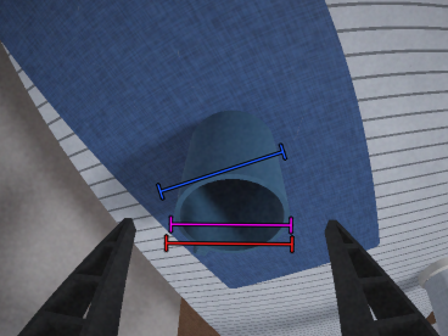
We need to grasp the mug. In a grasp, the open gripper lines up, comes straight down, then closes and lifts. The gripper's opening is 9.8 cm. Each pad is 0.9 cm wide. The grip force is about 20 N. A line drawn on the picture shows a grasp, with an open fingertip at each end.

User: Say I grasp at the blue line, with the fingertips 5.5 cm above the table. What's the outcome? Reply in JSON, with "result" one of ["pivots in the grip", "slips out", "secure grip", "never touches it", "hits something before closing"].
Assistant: {"result": "secure grip"}
